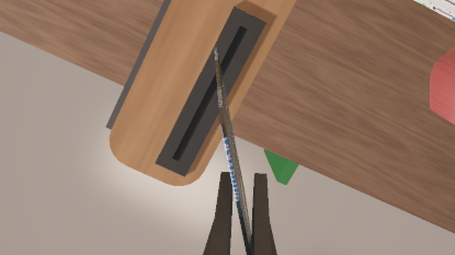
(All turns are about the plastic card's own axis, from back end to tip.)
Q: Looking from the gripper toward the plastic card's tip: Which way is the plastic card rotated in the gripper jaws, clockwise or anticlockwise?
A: anticlockwise
